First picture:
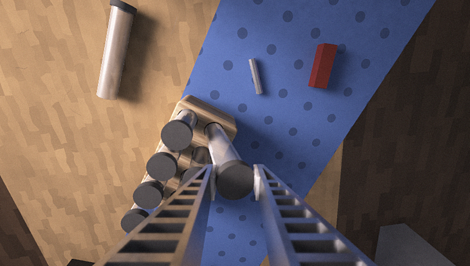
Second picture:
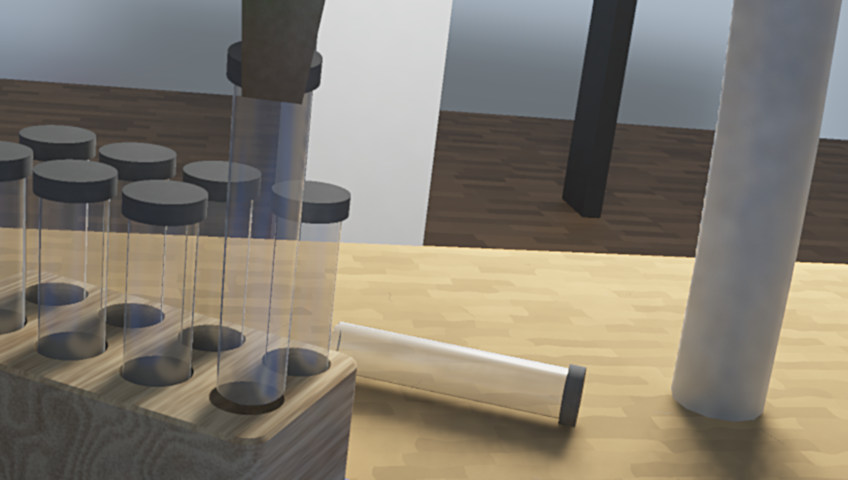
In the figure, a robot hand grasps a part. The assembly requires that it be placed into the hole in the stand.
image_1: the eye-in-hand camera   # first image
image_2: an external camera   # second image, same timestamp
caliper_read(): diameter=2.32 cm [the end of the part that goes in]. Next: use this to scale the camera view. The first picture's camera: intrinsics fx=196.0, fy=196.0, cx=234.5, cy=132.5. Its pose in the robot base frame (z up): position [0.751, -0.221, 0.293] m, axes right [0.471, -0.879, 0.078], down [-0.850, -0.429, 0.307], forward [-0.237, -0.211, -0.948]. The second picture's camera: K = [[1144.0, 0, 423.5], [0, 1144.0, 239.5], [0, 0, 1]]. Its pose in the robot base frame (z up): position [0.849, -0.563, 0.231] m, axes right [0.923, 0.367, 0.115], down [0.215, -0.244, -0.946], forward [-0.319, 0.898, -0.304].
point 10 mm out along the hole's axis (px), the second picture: [248, 370]
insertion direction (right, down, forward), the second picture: [-0.12, 0.95, 0.30]
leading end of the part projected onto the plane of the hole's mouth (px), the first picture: [213, 131]
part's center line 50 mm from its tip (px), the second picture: [260, 258]
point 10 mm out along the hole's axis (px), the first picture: [213, 134]
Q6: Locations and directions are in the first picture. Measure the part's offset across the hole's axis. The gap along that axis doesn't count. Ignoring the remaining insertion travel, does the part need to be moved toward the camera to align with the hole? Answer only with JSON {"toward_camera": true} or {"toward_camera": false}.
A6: {"toward_camera": false}
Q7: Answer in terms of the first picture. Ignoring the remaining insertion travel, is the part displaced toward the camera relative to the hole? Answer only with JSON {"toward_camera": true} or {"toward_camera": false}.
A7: {"toward_camera": true}
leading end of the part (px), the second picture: [250, 387]
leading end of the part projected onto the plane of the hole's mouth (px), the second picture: [249, 397]
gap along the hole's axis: 3.9 mm
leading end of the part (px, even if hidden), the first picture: [213, 131]
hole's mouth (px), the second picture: [246, 397]
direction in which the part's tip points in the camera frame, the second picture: [-0.13, 0.89, 0.45]
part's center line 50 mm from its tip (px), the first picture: [220, 146]
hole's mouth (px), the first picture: [214, 131]
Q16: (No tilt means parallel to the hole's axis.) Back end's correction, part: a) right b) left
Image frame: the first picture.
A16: b
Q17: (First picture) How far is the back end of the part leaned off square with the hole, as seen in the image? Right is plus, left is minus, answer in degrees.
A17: 8.9°
